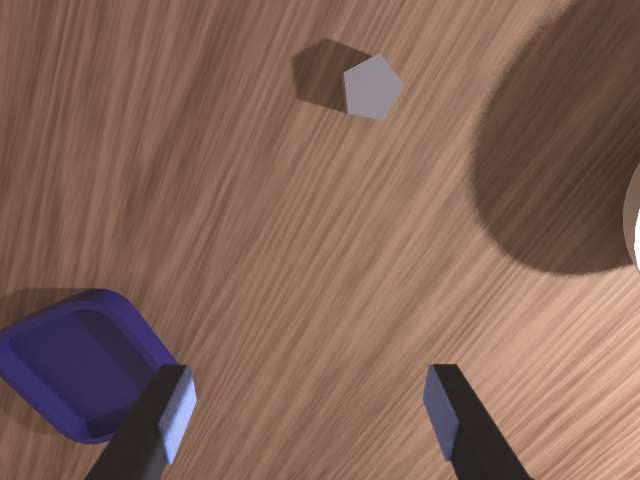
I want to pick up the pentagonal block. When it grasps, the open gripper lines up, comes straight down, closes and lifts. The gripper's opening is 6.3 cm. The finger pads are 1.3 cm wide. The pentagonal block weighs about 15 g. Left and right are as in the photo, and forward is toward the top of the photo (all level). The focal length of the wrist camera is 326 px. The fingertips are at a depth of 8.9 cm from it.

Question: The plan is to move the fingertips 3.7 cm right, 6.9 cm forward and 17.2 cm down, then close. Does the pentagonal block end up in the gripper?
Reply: Yes

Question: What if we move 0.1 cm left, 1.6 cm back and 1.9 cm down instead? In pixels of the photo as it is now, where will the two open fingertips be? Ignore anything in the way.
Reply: (215, 375) and (398, 375)

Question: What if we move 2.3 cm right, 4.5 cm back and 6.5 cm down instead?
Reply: (295, 348) and (418, 348)

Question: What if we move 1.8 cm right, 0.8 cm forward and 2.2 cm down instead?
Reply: (270, 311) and (462, 312)

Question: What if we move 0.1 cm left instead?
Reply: (191, 383) and (422, 382)
